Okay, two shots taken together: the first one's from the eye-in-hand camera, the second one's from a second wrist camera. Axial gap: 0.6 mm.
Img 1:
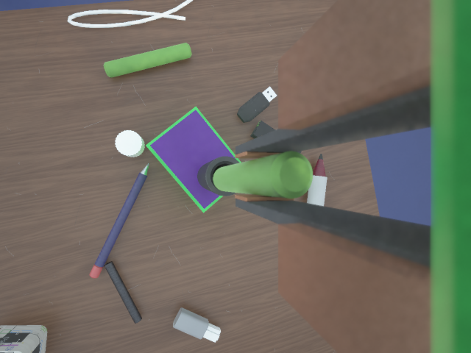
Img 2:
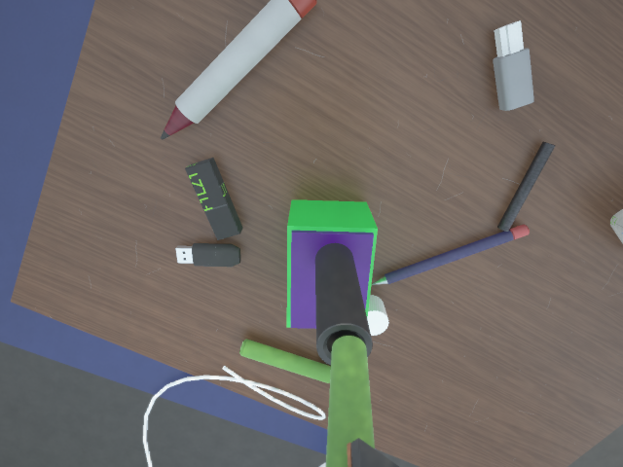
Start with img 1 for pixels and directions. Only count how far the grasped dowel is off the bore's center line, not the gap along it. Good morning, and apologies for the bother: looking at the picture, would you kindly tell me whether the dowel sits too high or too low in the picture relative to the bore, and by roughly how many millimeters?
Too low, by 1.6 mm
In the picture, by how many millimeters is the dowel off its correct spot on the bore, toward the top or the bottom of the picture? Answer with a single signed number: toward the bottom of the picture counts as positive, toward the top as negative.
+1.6 mm
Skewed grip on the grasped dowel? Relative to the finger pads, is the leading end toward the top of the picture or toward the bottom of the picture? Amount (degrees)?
1° down
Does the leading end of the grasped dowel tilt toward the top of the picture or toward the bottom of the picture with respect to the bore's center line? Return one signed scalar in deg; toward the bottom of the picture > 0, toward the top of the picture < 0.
1
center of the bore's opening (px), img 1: [225, 176]
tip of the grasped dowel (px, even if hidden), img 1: [224, 179]
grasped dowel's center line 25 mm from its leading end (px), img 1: [237, 178]
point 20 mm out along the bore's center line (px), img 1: [232, 176]
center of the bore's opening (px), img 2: [344, 346]
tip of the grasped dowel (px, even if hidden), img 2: [349, 346]
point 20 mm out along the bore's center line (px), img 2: [349, 385]
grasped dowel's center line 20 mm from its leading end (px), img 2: [349, 383]
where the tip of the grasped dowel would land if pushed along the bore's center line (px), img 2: [348, 345]
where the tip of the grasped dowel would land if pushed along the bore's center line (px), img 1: [224, 179]
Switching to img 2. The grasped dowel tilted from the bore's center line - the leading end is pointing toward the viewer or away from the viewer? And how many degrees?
3° away
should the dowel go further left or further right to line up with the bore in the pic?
further left
